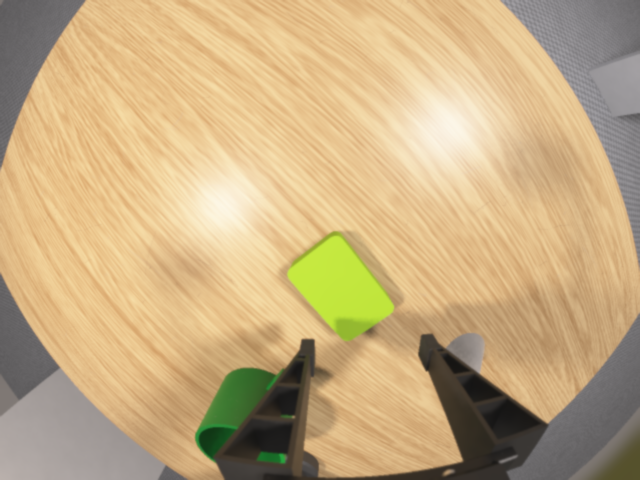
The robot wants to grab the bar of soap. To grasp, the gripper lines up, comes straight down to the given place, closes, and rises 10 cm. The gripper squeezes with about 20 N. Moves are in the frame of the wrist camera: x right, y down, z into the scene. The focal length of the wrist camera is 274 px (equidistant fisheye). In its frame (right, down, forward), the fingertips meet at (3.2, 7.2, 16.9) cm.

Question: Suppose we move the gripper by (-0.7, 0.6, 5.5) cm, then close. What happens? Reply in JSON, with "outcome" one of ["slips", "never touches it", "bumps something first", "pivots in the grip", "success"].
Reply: {"outcome": "slips"}

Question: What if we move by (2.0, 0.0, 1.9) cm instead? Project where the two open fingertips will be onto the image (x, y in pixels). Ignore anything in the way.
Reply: (343, 339) and (434, 334)
